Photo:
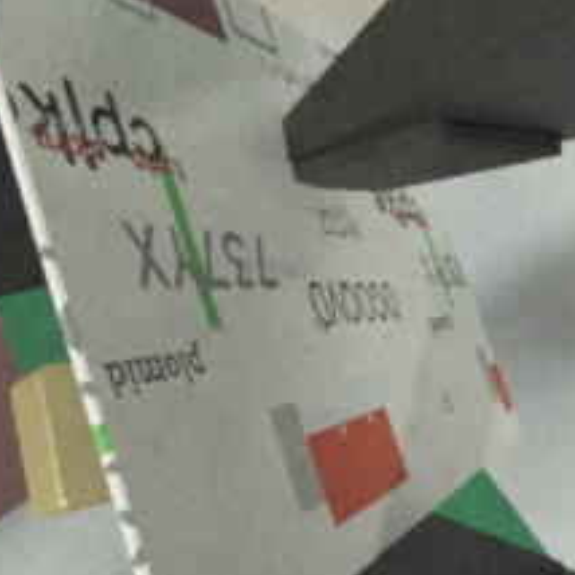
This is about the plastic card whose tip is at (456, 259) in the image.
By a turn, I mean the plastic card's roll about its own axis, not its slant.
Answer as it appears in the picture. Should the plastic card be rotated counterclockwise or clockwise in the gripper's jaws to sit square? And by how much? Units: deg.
Clockwise, 20°
